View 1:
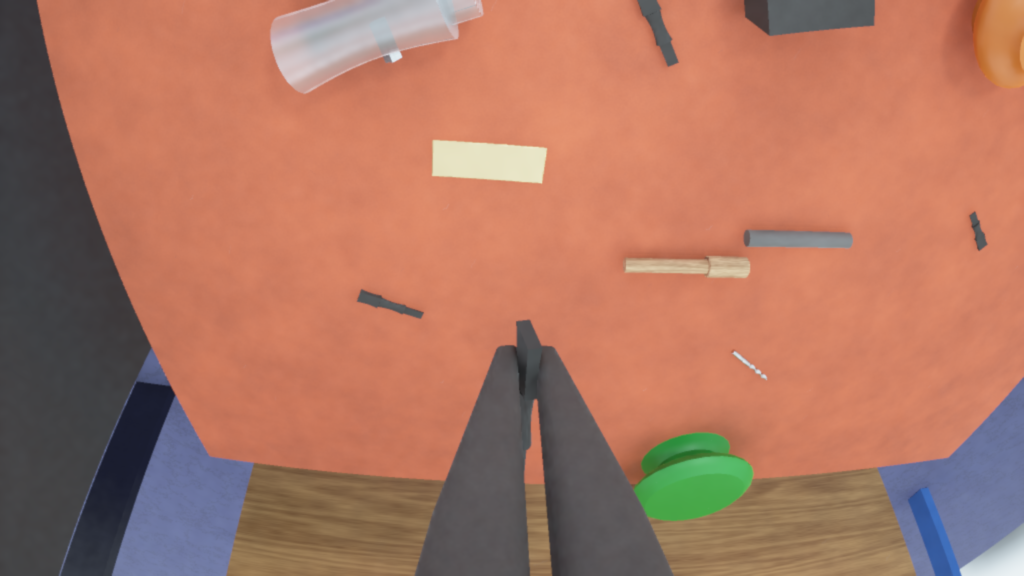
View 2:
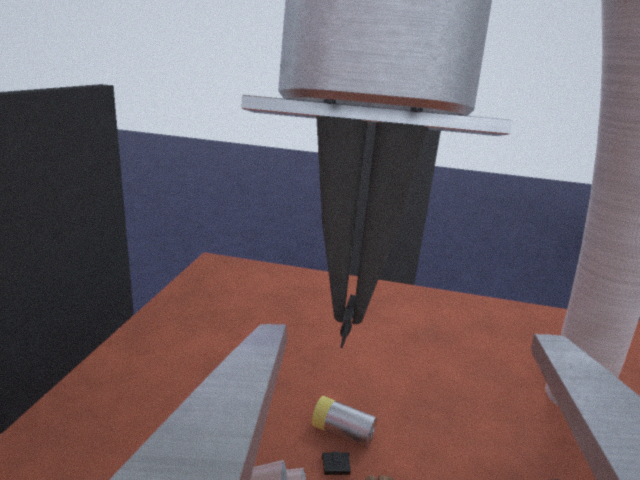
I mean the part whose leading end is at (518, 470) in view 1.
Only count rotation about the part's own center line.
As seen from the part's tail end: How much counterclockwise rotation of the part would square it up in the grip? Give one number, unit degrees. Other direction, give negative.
-12
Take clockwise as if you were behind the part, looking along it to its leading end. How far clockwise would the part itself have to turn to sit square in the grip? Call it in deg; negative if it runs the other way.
+12
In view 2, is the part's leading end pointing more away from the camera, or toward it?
Toward
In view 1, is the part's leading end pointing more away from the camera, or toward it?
Away
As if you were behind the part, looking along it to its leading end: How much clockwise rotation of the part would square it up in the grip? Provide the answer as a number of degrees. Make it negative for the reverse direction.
+12
